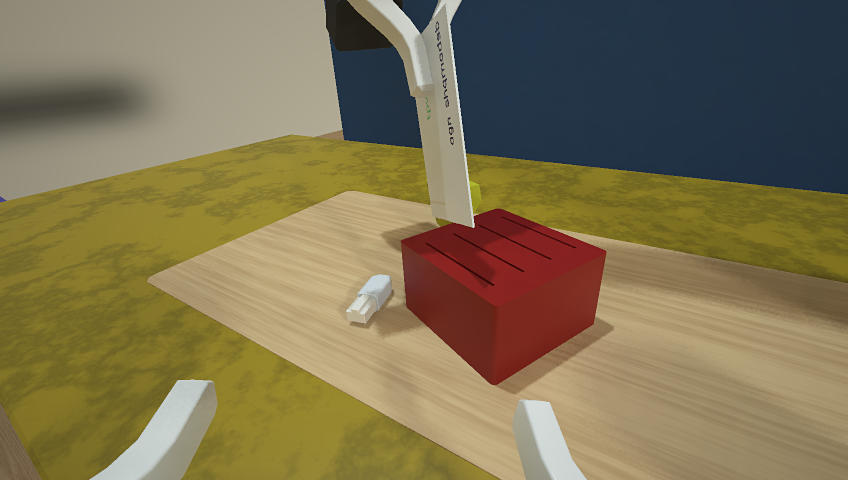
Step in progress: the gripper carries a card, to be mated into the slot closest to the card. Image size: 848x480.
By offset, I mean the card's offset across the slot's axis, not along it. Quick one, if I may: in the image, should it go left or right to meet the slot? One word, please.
right

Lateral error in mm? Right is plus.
-2.2 mm

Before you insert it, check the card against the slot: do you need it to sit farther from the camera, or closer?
Closer

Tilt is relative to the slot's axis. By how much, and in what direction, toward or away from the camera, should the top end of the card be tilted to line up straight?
14.6° toward the camera

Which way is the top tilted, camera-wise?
Away from the camera.

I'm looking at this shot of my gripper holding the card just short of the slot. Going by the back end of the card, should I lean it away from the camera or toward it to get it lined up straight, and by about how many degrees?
Toward the camera, 14.6°

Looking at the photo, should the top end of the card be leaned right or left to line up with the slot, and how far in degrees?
Right, 6.3°
